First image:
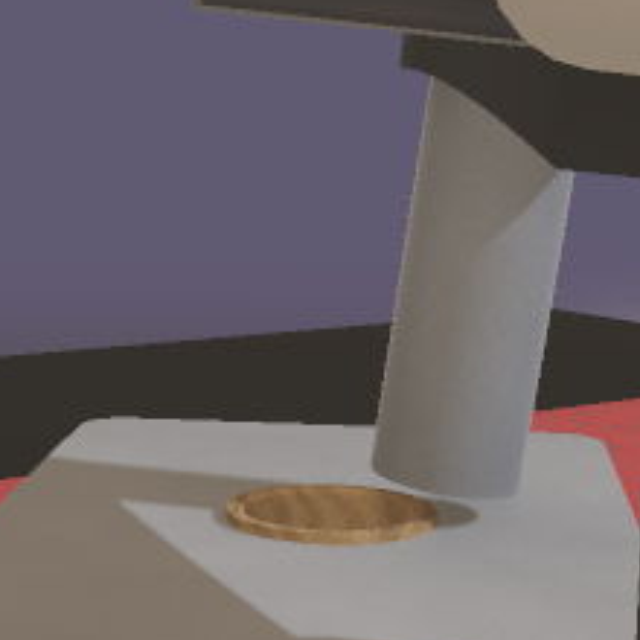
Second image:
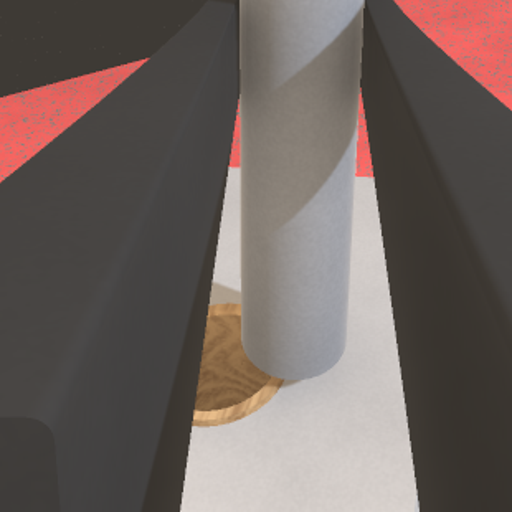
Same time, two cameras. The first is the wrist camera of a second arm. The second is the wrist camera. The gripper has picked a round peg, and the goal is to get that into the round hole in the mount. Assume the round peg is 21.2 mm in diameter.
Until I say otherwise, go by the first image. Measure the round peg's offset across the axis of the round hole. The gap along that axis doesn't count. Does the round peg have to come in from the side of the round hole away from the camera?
Yes
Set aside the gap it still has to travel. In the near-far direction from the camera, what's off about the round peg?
It's too far from the camera.
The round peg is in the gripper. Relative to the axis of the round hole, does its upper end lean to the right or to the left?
right
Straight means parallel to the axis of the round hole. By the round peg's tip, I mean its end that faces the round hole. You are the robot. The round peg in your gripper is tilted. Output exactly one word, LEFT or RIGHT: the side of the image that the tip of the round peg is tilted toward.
LEFT
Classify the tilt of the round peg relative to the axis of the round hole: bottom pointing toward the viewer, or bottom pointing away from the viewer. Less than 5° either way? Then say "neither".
neither
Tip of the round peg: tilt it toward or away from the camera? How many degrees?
Toward, 2°
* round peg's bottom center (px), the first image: (444, 476)
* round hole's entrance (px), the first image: (331, 507)
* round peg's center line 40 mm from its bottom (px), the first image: (490, 197)
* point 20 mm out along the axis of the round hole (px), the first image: (334, 367)
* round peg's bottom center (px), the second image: (293, 334)
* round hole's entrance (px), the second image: (216, 356)
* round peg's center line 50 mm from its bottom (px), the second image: (299, 118)
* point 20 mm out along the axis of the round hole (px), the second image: (204, 273)
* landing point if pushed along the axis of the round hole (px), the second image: (295, 351)
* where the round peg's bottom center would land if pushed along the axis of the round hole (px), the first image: (443, 505)
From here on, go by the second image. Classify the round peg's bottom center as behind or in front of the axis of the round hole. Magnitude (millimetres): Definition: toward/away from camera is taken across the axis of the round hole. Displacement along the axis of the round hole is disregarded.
in front, 2.7 mm
